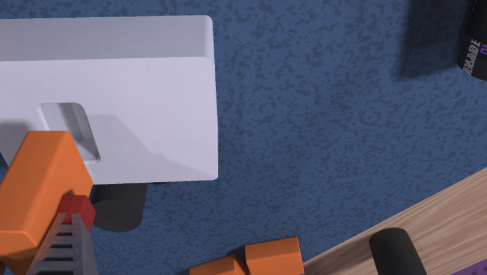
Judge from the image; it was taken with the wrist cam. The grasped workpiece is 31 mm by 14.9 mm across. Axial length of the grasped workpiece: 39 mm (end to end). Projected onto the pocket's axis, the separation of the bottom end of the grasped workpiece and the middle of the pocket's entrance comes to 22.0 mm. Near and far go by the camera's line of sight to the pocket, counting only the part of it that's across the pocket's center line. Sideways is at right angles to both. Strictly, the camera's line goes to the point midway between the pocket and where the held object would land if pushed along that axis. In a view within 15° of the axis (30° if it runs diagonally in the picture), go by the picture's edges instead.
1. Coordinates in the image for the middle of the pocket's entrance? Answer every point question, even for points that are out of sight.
(70, 135)
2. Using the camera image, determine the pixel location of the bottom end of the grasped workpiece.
(62, 159)
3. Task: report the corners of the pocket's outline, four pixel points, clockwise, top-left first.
(37, 105), (80, 104), (99, 162), (62, 163)
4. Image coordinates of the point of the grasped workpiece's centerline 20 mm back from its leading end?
(43, 205)
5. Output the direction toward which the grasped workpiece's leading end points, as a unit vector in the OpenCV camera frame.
[0.00, -0.73, 0.69]
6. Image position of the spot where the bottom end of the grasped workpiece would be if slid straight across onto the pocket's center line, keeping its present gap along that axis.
(55, 173)
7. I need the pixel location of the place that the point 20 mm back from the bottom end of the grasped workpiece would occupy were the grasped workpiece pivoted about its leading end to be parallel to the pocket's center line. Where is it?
(45, 202)
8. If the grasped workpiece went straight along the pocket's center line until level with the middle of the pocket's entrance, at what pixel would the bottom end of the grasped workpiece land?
(78, 121)
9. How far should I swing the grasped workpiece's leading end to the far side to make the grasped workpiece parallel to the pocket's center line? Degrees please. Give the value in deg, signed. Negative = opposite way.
6.0
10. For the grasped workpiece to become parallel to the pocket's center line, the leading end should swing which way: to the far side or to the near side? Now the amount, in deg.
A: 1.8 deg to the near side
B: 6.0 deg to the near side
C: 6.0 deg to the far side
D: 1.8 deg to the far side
C
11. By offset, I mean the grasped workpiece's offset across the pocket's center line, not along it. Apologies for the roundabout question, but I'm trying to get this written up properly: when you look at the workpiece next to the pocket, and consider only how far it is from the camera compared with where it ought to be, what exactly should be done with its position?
Move it farther from the camera
